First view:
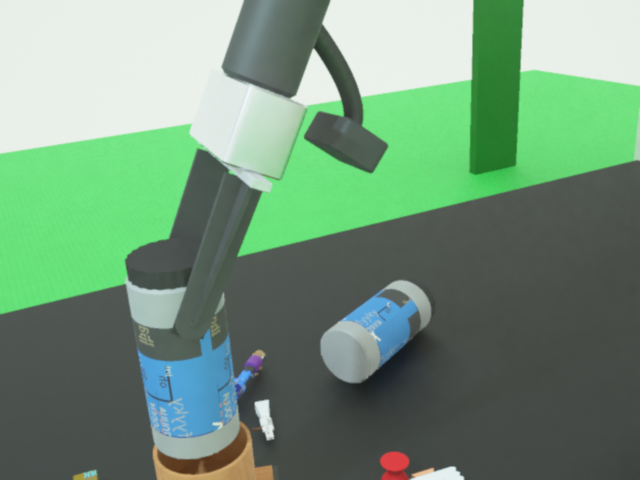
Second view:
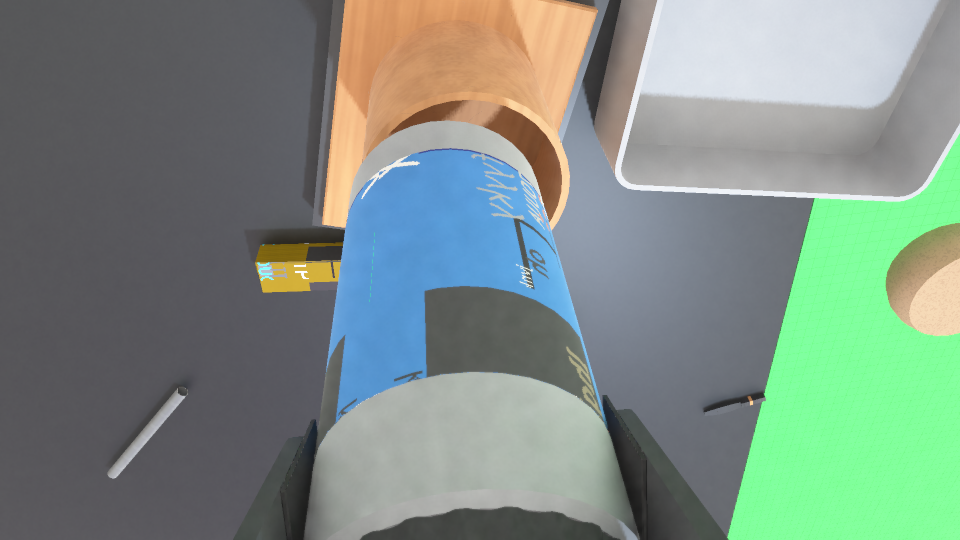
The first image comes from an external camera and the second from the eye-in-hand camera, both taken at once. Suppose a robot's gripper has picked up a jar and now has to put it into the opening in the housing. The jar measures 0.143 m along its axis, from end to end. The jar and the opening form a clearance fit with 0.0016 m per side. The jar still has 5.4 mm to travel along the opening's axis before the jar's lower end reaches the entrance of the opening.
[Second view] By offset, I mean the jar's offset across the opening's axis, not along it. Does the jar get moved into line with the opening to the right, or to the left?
right
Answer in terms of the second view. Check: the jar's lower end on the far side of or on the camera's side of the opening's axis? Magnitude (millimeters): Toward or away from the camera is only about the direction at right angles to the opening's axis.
Far side, 1.1 mm
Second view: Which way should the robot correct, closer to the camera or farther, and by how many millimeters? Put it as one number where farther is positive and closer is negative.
-1.1 mm
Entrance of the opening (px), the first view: (202, 444)
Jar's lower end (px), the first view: (197, 432)
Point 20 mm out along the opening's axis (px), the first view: (199, 421)
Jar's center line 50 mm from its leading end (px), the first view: (188, 374)
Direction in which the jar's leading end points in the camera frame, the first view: [0.06, 0.93, 0.37]
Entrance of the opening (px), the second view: (465, 191)
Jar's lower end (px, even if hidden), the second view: (445, 204)
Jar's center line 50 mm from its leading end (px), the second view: (452, 303)
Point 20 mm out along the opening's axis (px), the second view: (470, 224)
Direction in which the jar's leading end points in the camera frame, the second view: [-0.08, -0.62, 0.78]
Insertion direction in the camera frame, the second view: [-0.08, -0.62, 0.78]
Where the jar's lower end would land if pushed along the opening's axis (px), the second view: (444, 195)
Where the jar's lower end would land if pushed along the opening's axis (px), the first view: (198, 438)
